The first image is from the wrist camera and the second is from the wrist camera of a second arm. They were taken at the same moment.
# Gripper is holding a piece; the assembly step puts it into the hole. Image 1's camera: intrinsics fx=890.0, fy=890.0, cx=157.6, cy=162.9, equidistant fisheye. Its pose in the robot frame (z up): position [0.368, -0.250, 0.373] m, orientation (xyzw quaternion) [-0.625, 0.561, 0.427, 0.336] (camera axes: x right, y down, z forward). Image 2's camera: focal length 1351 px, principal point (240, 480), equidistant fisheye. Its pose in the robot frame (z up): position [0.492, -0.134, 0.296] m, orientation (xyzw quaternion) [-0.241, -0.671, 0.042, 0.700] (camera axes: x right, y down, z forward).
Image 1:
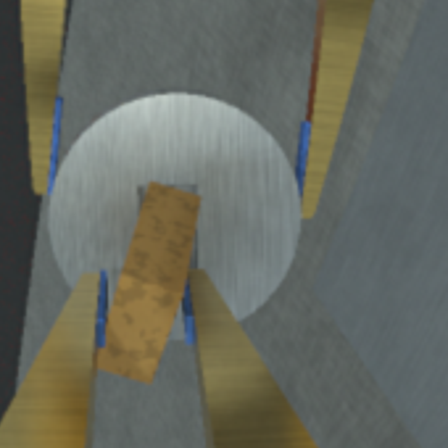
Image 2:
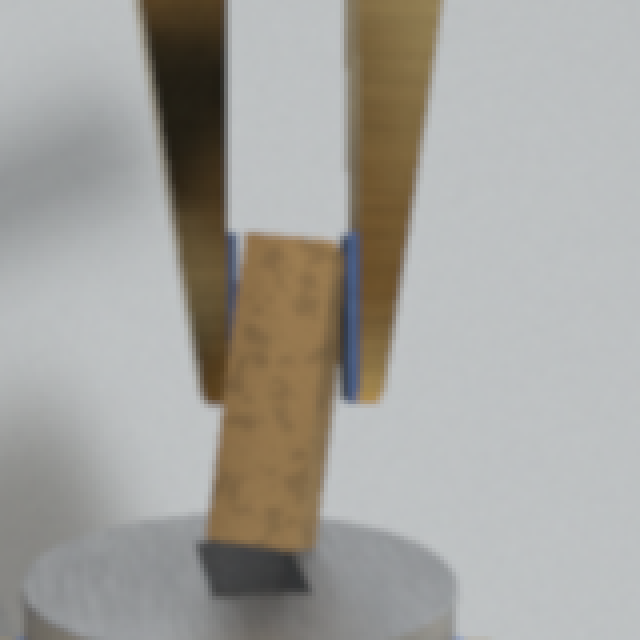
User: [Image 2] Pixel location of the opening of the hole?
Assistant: (250, 566)

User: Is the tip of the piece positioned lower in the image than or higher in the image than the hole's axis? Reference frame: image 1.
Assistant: Higher

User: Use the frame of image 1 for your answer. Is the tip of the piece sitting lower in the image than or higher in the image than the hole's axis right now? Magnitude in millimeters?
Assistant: 2.2 mm higher

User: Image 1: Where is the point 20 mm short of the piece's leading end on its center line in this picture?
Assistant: (150, 277)

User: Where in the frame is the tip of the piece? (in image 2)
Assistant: (263, 544)

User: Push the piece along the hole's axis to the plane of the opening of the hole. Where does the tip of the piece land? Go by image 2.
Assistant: (263, 571)

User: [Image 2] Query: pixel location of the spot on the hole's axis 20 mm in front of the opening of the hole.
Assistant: (250, 421)

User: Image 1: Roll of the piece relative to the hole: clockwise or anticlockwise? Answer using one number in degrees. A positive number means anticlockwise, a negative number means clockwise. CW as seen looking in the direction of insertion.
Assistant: -17.8

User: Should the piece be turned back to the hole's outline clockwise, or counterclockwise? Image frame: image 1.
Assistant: counterclockwise

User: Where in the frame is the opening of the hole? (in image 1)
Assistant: (167, 236)

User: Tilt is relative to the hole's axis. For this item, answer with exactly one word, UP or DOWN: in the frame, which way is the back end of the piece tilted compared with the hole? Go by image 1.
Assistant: DOWN

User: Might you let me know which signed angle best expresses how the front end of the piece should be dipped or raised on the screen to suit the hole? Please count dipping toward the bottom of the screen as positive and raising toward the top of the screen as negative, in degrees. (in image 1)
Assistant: +15.3°

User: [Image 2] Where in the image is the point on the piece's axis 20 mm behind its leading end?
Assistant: (282, 394)

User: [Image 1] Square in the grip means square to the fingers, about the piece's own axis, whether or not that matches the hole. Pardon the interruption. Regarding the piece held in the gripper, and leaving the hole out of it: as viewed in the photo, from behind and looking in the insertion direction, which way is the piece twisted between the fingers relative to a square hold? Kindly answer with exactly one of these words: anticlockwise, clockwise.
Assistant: clockwise

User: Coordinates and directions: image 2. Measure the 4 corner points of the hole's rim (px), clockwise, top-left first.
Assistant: (194, 541), (284, 537), (313, 593), (212, 598)

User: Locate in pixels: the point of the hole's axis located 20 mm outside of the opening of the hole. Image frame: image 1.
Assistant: (172, 259)

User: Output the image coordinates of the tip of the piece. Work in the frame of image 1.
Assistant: (162, 230)

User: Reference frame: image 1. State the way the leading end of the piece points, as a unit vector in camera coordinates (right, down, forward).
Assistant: [0.12, -0.41, 0.90]

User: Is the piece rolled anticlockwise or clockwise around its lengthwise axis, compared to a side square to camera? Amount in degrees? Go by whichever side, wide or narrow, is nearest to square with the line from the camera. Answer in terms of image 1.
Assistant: 3.3° clockwise

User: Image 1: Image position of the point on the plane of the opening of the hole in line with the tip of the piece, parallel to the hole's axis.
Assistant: (161, 226)

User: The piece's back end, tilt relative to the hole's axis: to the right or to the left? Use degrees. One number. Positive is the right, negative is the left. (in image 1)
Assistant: -9.2

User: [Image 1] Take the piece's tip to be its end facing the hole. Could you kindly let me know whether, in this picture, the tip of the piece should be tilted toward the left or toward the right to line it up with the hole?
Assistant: The tip should be tilted toward the left.

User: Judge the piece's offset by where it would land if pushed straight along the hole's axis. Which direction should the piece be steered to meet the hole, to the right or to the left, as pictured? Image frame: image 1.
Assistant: It should be steered to the right.

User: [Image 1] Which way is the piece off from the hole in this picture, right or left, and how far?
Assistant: Left, 1.5 mm
